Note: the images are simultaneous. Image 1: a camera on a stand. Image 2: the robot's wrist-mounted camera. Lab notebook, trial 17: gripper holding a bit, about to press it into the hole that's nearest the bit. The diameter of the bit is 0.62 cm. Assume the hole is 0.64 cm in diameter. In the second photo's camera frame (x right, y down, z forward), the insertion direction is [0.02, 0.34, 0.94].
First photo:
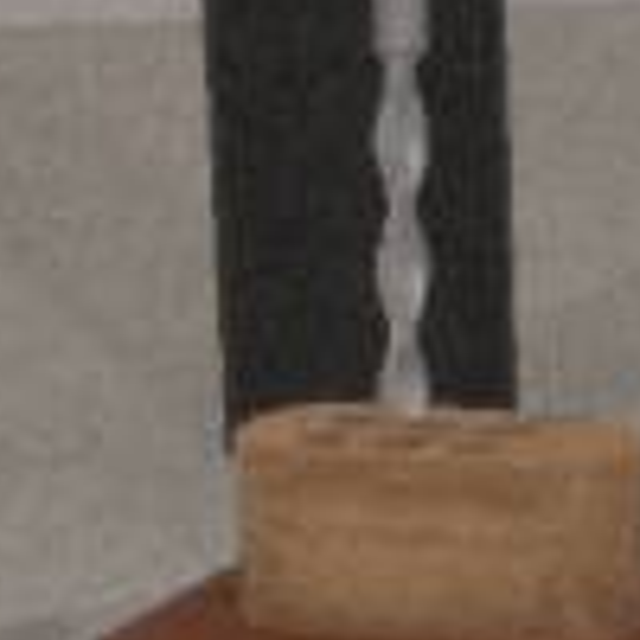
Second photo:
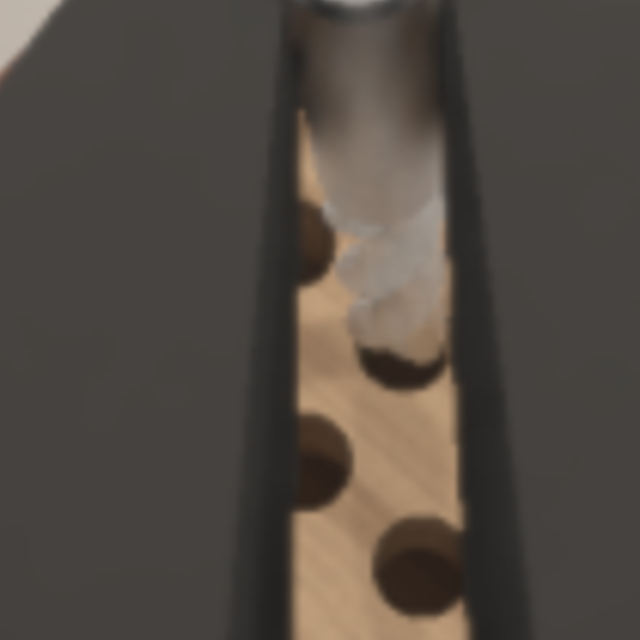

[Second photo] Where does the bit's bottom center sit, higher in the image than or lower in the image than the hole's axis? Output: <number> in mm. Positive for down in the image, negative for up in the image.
-0.2
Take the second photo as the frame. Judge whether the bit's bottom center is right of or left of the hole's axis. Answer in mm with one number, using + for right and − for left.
-0.5
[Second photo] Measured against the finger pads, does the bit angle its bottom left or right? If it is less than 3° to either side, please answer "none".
none
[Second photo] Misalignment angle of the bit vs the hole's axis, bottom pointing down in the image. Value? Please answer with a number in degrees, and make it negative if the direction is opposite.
0
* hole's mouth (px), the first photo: [400, 443]
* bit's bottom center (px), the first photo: [403, 412]
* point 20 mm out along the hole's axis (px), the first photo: [394, 276]
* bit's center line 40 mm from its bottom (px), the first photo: [400, 73]
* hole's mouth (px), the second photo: [404, 342]
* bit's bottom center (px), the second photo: [396, 328]
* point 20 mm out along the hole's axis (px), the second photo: [406, 279]
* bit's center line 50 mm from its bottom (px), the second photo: [375, 125]
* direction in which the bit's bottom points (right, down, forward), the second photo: [0.05, 0.34, 0.94]
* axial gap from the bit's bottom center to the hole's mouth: 3.8 mm
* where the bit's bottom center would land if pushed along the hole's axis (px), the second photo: [396, 339]
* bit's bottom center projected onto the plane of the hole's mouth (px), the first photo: [404, 443]
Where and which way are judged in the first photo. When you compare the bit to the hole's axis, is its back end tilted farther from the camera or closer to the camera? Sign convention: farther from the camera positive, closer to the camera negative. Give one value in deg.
0
